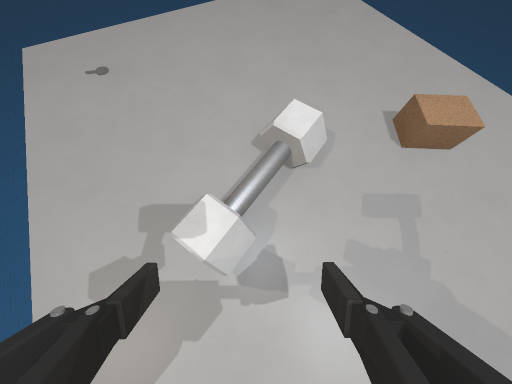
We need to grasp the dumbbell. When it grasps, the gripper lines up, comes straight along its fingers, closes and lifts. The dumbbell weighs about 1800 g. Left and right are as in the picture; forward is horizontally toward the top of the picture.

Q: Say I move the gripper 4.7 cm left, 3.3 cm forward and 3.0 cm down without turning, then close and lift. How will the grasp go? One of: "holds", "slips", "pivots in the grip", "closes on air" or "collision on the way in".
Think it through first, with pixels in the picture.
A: Open fingertips: (129, 234) and (251, 234)
Their height above the table: 4.9 cm
Way in: clear.
The fingers overlap it by 2.2 cm from their tips.
They meet a corner or a slope.
That's too steep for friction to hold.
Answer: slips

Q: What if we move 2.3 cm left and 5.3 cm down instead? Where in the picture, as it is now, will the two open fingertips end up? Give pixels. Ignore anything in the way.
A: (161, 276) and (277, 276)
